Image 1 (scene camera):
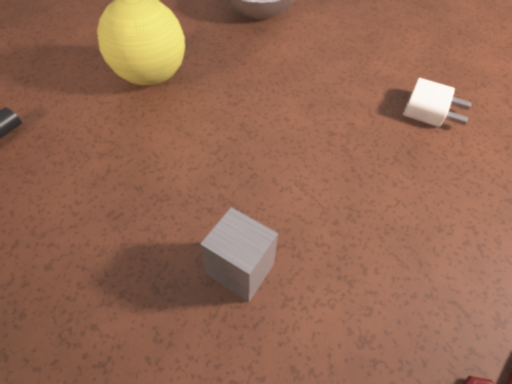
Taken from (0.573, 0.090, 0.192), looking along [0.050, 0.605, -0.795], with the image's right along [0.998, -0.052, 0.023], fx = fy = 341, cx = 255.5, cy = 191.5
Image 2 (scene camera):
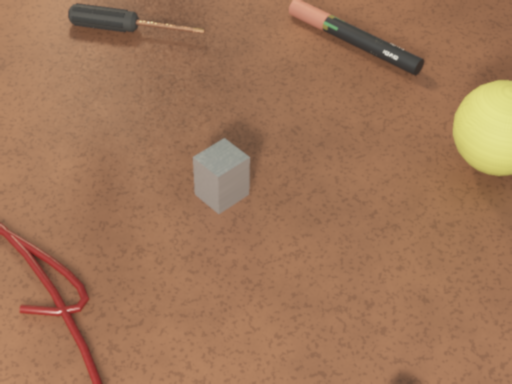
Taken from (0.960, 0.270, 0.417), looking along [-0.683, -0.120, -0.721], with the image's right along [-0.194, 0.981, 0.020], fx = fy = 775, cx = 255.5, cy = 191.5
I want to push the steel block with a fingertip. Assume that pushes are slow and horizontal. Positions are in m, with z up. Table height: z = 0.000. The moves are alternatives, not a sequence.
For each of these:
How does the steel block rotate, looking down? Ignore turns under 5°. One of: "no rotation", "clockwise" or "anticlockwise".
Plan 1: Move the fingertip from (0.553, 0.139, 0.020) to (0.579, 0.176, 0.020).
anticlockwise
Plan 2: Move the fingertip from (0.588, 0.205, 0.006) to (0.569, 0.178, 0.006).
anticlockwise
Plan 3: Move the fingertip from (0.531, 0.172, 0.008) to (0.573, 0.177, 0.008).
no rotation
